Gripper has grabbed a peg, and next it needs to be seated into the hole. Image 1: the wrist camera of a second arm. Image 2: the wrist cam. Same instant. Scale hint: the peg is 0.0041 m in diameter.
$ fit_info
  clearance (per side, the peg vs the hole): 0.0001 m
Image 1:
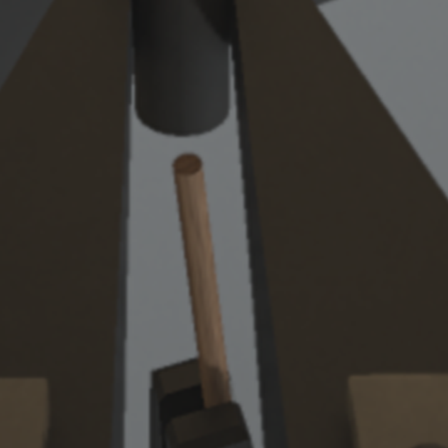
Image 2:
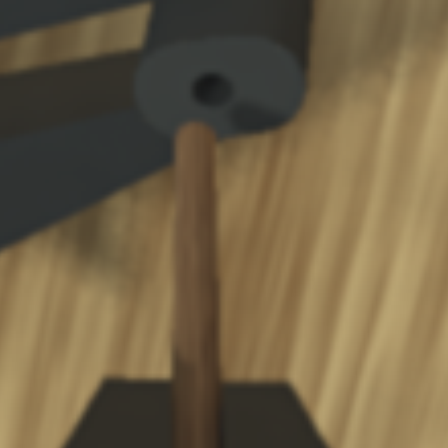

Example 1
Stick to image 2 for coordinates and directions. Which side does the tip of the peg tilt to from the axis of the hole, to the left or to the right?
left
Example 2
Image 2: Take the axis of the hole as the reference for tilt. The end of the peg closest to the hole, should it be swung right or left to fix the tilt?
It should be swung right.
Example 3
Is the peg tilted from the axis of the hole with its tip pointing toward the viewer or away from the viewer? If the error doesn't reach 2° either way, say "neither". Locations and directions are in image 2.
away
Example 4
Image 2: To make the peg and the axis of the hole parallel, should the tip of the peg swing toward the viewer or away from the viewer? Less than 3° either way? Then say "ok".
toward
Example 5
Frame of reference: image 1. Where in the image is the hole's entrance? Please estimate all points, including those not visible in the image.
[181, 97]
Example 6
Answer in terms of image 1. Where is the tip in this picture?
[187, 164]
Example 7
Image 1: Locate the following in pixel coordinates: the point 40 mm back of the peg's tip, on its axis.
[214, 374]
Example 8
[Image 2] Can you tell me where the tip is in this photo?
[195, 140]
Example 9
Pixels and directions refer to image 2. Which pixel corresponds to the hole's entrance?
[212, 91]
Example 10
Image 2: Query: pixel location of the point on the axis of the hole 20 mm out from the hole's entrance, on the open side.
[194, 205]
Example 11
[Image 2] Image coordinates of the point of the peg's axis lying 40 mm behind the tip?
[196, 373]
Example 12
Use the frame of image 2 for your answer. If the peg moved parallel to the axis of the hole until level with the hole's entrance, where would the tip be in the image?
[204, 87]
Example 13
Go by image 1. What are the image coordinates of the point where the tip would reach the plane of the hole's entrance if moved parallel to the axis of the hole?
[186, 100]
